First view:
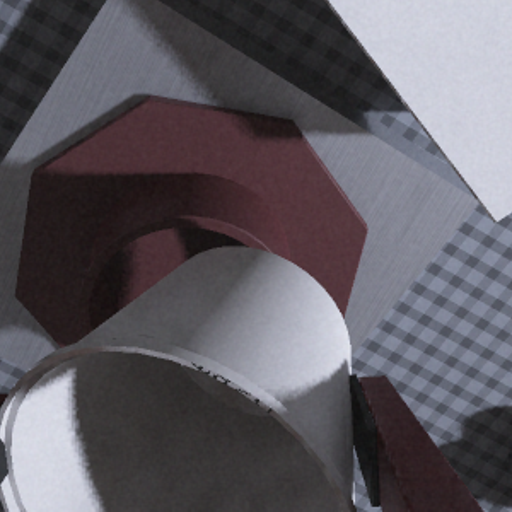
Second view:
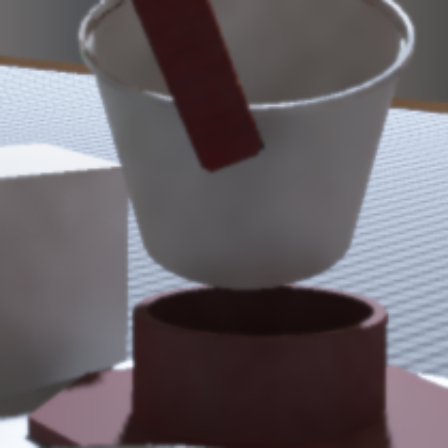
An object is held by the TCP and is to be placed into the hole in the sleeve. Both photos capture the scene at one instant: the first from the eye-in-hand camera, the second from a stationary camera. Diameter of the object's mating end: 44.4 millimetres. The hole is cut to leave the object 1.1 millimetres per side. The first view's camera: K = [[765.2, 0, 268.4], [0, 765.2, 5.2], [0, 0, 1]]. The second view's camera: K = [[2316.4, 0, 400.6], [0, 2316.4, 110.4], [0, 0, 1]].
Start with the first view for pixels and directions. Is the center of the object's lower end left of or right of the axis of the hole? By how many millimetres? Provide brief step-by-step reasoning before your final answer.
Leading end at (253, 334), hole at (186, 312)
Gap along the axis ≈ 12.6 mm
Pushed straight in, it lands at (252, 298)
Its miss has a component of 64.6 px right
Scale that way ≈ 4.17 px/mm
Offset = 64.6 / 4.17 = 15.5 mm
Answer: right, 15.5 mm

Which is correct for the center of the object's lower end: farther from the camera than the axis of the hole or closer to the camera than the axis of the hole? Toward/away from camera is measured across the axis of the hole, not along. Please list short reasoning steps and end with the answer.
The first view: leading end at (253, 334), hole at (186, 312)
The second view: leading end at (247, 233), hole at (260, 309)
Let g be the gap along the axis, d the offset away from the first view's camera, and s the offset to the right in the first view
s ≈ 15.5 mm
In the first view it looks 3.5 mm out along the axis: 0.62 g + 0.79 d - 0.05 s = 3.5
In the second view it looks 15.8 mm out along the axis: 0.98 g - 0.02 d + 0.22 s = 15.8
Solving: g = 12.6 mm, d = -4.4 mm
Answer: closer

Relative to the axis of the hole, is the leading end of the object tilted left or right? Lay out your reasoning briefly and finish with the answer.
Leading end at (253, 334)
30 mm back along its center line: (202, 439)
If it were straight, that would be at (255, 445)
The difference has a component of 52.9 px left
At about 5.34 px/mm, that's 52.9 / 5.34 = 9.9 mm
Its back end leans asin(9.9 / 30) = 19° that way, so its leading end points right
Answer: right
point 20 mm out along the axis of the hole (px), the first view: (180, 374)
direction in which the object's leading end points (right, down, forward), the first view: [0.29, -0.26, 0.92]
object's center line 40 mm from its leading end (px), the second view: (247, 63)
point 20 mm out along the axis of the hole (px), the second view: (262, 213)
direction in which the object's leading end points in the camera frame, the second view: [-0.03, 0.89, 0.46]
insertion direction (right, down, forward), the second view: [-0.02, 0.99, 0.14]
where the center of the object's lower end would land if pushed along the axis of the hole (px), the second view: (246, 292)

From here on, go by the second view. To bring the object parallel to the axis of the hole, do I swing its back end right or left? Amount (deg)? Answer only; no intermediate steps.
right, 1 deg

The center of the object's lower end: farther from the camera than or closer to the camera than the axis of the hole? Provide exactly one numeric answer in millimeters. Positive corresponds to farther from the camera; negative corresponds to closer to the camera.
15.9

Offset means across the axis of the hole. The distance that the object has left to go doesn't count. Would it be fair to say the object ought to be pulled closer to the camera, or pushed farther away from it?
pulled
